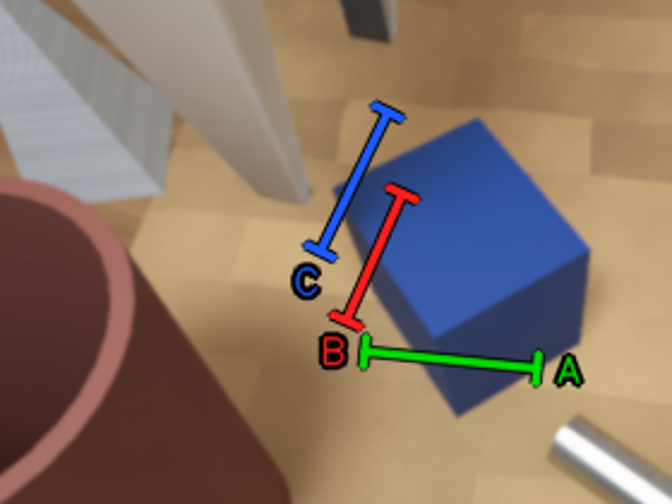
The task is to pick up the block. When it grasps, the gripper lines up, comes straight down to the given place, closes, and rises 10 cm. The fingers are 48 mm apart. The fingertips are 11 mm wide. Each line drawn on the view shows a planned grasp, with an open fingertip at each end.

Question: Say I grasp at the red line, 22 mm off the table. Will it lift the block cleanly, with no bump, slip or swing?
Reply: No
